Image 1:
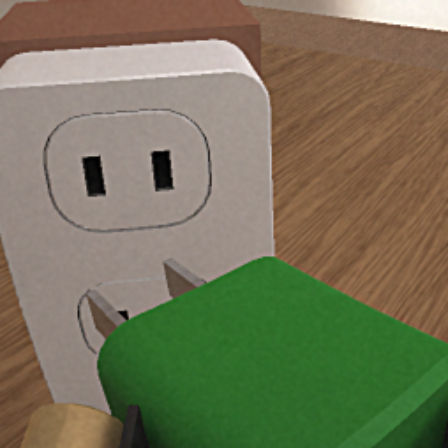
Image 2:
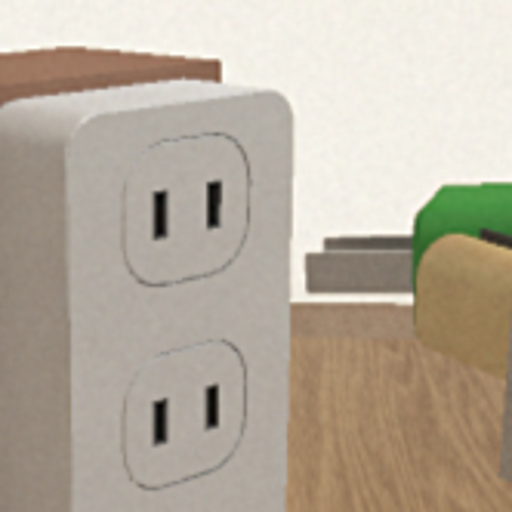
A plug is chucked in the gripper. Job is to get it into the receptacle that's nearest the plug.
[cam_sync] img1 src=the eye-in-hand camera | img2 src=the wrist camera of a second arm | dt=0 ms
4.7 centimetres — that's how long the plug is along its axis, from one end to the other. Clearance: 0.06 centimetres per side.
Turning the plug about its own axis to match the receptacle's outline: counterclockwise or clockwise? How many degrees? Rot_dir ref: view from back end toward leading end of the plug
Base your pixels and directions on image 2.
1° clockwise

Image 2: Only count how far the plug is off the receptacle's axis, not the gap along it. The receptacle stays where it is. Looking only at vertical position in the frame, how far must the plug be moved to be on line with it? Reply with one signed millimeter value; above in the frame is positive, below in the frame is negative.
+5 mm

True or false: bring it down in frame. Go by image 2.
False
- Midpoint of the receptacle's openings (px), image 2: [187, 209]
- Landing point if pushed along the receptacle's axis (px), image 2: [185, 237]

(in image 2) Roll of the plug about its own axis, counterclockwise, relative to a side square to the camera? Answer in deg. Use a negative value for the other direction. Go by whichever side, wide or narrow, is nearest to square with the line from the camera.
12
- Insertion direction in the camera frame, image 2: [-0.65, -0.21, 0.73]
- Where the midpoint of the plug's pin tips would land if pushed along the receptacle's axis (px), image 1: [128, 196]
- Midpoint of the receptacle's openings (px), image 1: [128, 174]
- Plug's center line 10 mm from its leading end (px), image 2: [378, 263]
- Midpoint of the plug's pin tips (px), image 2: [314, 263]
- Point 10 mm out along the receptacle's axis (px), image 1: [128, 201]

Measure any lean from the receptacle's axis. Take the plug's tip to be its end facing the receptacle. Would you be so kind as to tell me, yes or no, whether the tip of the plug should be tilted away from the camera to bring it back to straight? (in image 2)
Yes

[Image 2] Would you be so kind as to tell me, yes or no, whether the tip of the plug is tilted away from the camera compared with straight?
No

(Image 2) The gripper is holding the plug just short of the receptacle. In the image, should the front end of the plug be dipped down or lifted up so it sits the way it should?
up

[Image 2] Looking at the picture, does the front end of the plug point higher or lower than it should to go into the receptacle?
lower
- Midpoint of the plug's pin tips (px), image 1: [132, 291]
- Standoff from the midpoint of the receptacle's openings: 29 mm
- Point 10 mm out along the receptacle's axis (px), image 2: [231, 218]

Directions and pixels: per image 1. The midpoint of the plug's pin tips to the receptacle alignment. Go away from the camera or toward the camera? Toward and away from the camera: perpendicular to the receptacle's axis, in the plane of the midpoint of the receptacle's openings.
Toward

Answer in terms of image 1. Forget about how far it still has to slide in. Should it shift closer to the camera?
Yes
